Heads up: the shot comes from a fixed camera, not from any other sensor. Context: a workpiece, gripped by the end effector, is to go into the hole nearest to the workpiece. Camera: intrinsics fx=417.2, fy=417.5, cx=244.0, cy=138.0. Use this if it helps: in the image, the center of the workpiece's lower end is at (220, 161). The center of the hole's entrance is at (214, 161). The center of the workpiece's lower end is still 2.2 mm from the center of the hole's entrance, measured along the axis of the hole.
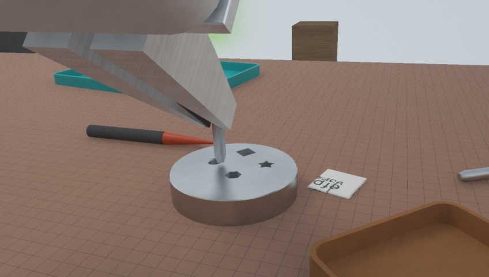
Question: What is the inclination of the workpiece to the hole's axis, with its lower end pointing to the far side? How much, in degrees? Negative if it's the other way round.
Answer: 0
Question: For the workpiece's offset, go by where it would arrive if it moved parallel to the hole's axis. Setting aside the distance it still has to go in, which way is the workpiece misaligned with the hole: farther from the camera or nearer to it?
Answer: Nearer
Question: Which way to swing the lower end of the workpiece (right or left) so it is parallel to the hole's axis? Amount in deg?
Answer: 0 degrees
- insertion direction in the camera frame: [0.04, 0.93, 0.37]
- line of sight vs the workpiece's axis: 65 degrees
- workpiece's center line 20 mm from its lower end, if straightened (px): (218, 132)
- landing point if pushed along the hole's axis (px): (220, 164)
